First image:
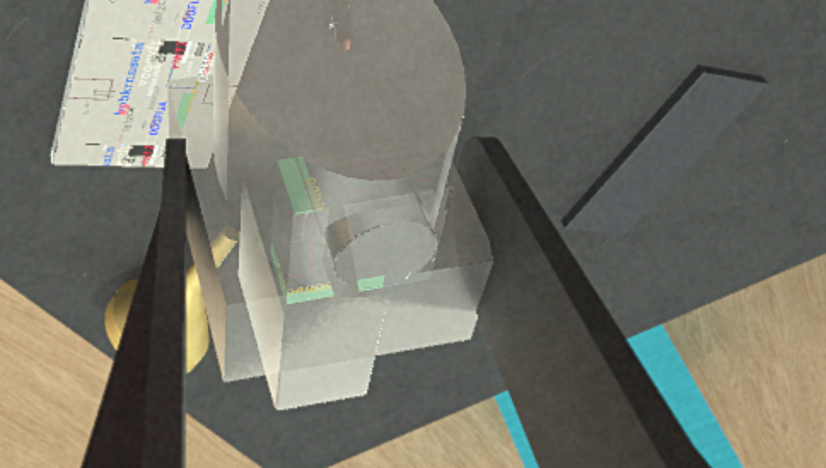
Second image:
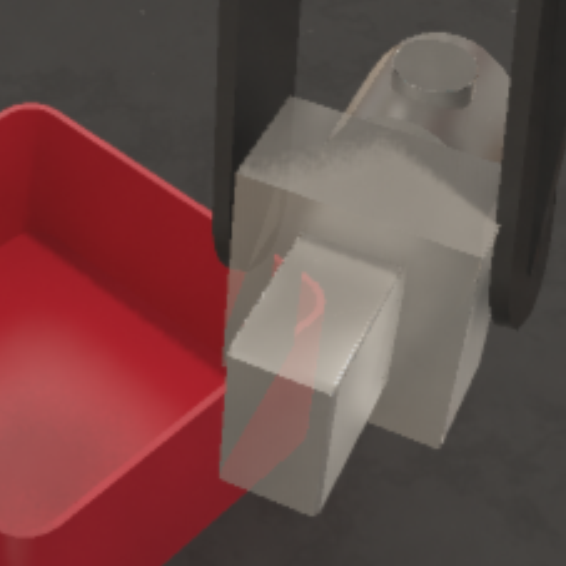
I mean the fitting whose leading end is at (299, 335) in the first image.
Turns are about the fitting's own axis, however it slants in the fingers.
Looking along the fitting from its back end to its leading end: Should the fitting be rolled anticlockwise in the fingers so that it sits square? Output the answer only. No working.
No

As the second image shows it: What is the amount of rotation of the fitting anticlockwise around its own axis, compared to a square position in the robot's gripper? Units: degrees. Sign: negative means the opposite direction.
-11

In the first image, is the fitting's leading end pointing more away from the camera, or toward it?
Away

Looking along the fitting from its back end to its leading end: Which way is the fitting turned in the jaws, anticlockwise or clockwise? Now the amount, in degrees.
Anticlockwise, 11°

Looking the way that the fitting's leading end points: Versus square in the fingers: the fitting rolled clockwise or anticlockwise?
Anticlockwise
